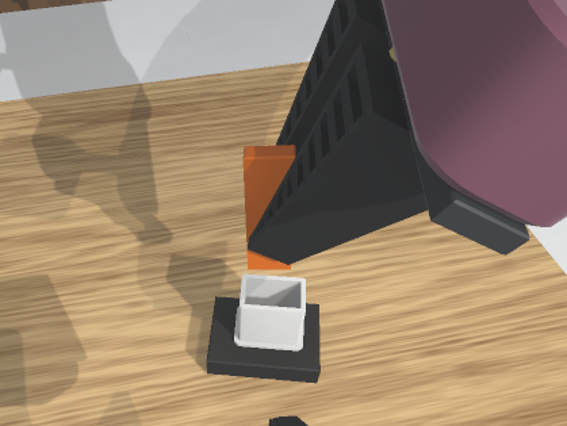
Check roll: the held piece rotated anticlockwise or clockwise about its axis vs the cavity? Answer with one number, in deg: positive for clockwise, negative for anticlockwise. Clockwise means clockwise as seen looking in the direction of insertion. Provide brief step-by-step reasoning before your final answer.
Across its lower end, its midline runs from (249, 264) to (289, 264)
Matched to the cavity, that would run from (249, 263) to (289, 264)
So it's rolled about 2° anticlockwise
Answer: -2
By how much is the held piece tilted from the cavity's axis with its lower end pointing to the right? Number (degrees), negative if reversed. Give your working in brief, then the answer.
Lower end at (269, 264)
30 mm back along its center line: (269, 201)
If it were straight, that would be at (275, 206)
The difference has a component of 6.4 px to the left
At about 2.89 px/mm, that's 6.4 / 2.89 = 2.2 mm
Its back end leans asin(2.2 / 30) = 4° that way, so its lower end points to the right
Answer: 4
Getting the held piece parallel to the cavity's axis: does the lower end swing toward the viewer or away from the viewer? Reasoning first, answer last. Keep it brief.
If it were straight, the held piece would be seen about 41° from end-on
It's seen about 47° from end-on
Its back end leans 47 - 41 = 6° away from the viewer, so its lower end points toward the viewer
Answer: away
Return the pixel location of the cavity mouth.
(273, 292)
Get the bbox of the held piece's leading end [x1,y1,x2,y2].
[249, 258, 289, 269]
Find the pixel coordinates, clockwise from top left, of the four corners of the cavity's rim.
(246, 277), (301, 281), (300, 308), (244, 304)
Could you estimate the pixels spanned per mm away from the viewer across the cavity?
1.9
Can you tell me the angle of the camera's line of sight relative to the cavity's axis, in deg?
38°
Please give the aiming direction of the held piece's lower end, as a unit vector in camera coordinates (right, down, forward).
[0.08, 0.67, 0.74]
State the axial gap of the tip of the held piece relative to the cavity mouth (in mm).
18.2 mm
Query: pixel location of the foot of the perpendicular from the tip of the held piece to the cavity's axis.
(276, 264)
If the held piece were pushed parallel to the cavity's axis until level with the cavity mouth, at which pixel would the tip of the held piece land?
(266, 292)
